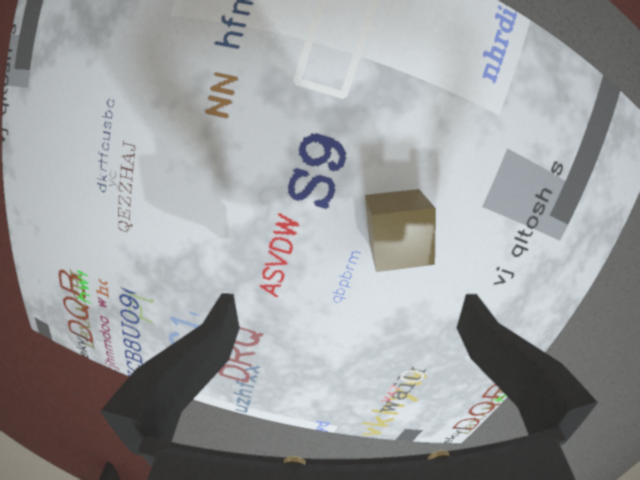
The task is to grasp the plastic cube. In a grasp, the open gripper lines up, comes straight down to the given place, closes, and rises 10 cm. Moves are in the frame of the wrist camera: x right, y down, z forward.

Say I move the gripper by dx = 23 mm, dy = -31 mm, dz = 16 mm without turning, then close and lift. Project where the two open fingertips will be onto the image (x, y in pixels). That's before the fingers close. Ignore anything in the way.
(292, 237) and (489, 239)

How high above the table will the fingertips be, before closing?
24 mm

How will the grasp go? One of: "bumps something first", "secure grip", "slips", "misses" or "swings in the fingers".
secure grip
